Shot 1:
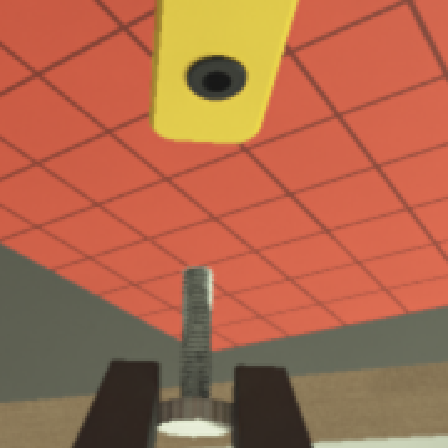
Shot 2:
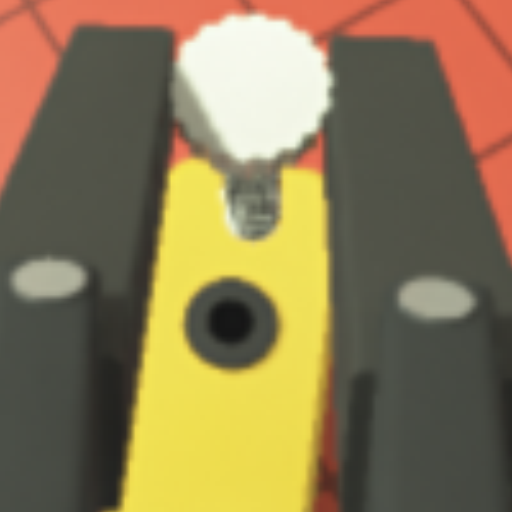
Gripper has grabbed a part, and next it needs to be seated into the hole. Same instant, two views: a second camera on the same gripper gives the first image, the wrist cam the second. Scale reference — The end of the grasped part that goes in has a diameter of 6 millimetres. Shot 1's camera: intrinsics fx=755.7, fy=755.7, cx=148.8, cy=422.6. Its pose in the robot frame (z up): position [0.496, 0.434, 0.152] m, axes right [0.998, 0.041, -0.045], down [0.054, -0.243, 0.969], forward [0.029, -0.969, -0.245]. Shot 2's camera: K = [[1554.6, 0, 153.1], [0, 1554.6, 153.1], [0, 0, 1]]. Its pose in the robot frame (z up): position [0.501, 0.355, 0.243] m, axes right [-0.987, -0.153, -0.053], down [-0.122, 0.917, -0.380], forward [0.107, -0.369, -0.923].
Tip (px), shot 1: (197, 271)
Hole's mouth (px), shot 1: (216, 82)
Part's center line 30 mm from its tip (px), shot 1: (195, 421)
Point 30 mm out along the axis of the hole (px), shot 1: (213, 210)
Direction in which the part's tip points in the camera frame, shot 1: [0.03, -0.98, 0.22]
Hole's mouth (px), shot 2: (230, 321)
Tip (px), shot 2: (253, 217)
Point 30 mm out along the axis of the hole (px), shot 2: (228, 248)
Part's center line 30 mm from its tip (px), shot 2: (249, 92)
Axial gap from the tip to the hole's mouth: 44 mm
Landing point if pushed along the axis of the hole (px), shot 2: (251, 330)
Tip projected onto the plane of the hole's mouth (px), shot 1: (203, 78)

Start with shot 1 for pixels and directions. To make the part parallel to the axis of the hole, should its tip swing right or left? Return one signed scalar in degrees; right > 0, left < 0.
1

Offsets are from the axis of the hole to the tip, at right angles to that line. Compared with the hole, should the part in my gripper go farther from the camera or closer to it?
It should go farther from the camera.

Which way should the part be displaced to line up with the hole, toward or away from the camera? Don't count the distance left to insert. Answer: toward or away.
away

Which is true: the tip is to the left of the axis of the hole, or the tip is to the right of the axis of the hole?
Left

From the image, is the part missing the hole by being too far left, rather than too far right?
Yes

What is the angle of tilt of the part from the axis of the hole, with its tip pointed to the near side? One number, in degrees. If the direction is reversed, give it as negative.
2

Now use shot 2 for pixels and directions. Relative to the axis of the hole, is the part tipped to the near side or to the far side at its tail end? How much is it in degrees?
Far side, 2°
